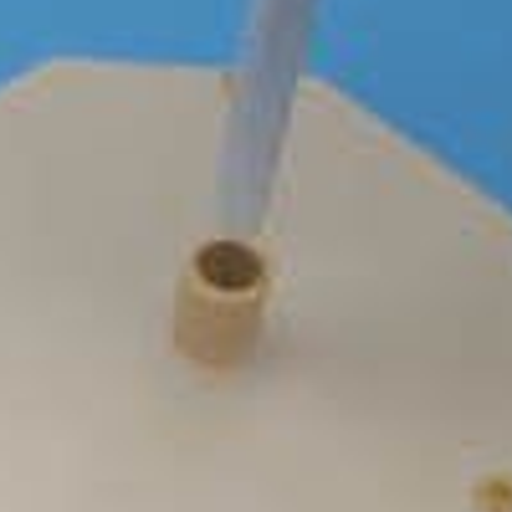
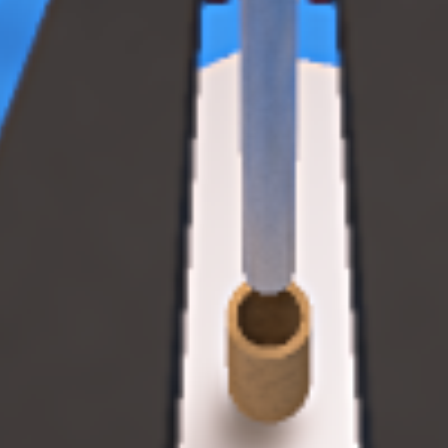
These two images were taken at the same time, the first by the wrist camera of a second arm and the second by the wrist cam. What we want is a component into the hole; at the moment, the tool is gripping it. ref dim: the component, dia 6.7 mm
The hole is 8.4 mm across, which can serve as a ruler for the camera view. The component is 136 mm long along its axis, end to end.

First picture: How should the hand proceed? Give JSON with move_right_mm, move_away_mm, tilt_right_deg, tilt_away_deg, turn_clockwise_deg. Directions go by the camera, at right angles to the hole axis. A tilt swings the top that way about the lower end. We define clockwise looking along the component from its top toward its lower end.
{"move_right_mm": 0.5, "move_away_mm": 0.2, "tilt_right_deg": 0, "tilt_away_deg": 0, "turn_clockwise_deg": 0}
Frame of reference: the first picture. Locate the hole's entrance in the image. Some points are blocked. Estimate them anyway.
x=228, y=265
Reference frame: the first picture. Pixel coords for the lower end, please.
x=235, y=217
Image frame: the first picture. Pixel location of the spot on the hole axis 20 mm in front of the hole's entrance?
x=254, y=150
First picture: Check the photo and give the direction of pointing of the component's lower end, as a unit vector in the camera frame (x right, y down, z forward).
[-0.05, 0.61, 0.79]
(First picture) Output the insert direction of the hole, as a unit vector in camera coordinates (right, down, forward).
[-0.05, 0.61, 0.79]
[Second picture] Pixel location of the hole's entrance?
x=269, y=315
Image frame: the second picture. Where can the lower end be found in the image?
x=268, y=268
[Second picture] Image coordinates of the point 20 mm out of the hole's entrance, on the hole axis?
x=268, y=215
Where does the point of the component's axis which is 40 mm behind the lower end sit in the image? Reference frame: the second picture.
x=268, y=46
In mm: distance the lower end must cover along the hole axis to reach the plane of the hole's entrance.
9 mm
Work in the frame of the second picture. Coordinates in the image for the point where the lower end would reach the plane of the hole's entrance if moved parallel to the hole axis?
x=268, y=311
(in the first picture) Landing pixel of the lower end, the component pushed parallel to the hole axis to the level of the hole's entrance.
x=224, y=266
